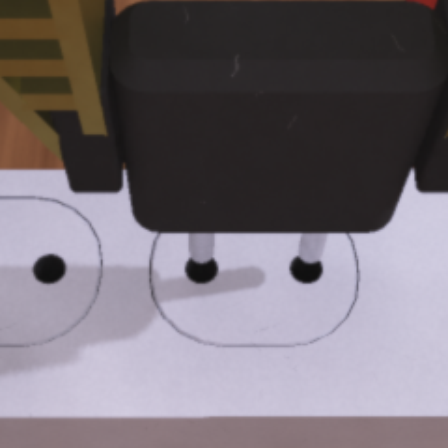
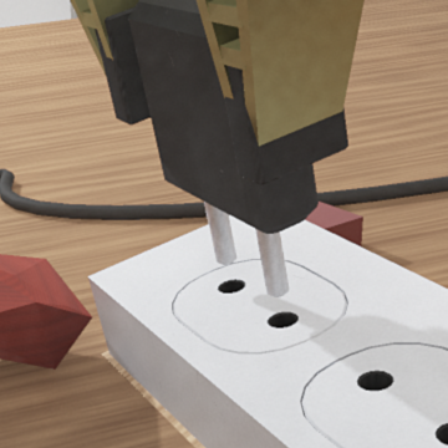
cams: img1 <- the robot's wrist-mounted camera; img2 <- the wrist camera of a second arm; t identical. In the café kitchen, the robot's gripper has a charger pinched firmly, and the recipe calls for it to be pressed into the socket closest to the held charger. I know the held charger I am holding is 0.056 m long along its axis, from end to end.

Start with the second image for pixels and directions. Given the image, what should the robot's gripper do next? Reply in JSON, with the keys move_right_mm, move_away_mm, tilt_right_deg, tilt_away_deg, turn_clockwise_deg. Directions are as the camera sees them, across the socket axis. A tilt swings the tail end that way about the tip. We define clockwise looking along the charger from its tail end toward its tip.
{"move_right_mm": 0.0, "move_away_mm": 0.0, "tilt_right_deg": 0, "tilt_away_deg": 0, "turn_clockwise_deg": 0}
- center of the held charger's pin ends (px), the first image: x=255, y=253
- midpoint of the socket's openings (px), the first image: x=253, y=268
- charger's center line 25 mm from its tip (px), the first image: x=264, y=174
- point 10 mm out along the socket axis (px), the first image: x=256, y=242
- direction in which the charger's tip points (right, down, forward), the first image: [0.00, 0.38, 0.93]
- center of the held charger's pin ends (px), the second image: x=251, y=276
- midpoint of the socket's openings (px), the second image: x=256, y=302
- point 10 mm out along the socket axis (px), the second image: x=248, y=260
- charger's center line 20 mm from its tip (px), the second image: x=234, y=186
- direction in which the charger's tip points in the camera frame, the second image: [0.26, 0.85, 0.46]
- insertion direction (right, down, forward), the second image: [0.26, 0.85, 0.46]
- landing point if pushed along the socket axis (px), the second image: x=256, y=302
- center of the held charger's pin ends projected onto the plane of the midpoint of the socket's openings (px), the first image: x=254, y=269
